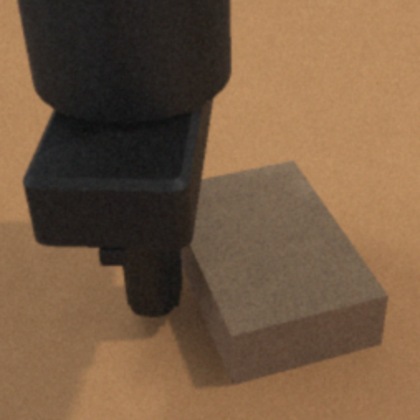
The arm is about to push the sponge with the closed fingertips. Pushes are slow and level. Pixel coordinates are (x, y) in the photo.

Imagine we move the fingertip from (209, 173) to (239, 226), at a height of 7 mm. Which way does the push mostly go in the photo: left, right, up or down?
down

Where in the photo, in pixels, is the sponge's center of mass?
(266, 261)

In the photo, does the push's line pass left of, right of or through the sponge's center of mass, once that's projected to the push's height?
Through it

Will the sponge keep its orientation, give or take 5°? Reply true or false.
true
